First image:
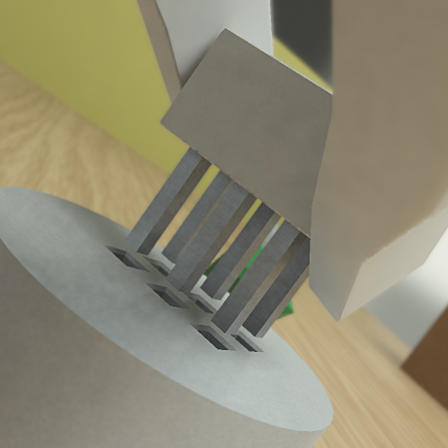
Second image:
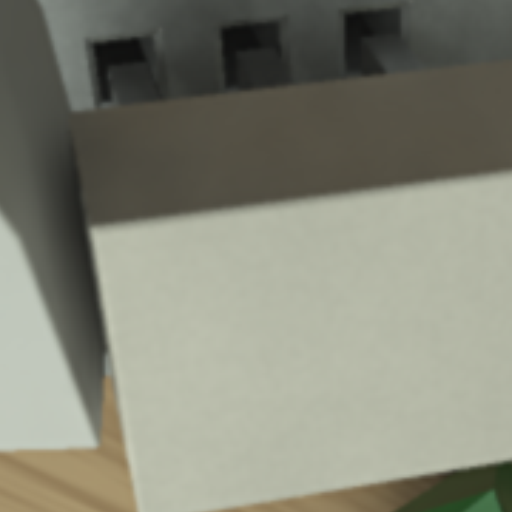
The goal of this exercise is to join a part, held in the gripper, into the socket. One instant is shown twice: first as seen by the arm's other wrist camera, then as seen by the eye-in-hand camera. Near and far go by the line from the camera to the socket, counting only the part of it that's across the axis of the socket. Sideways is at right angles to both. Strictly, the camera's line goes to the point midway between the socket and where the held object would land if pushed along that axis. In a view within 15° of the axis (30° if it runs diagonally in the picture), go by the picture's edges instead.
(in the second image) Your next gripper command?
It's lined up and straight, so slide it straight in.
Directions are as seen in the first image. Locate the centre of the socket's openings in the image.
(186, 299)
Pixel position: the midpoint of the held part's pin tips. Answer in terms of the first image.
(194, 290)
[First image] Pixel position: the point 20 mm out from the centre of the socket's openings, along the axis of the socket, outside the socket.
(247, 213)
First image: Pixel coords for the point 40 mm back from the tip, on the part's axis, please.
(321, 114)
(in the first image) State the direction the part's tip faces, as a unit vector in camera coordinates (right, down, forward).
[-0.59, 0.80, 0.11]
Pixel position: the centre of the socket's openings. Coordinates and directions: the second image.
(257, 118)
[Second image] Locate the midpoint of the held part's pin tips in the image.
(260, 130)
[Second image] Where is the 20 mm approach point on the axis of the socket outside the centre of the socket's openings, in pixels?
(304, 206)
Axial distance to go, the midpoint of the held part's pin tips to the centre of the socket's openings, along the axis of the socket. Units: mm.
2.4 mm
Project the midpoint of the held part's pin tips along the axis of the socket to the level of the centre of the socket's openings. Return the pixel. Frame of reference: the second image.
(255, 121)
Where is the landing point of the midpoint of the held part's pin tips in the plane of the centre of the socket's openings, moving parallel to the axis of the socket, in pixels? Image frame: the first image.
(187, 300)
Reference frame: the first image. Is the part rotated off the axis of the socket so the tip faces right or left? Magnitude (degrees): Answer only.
Left, 1 deg
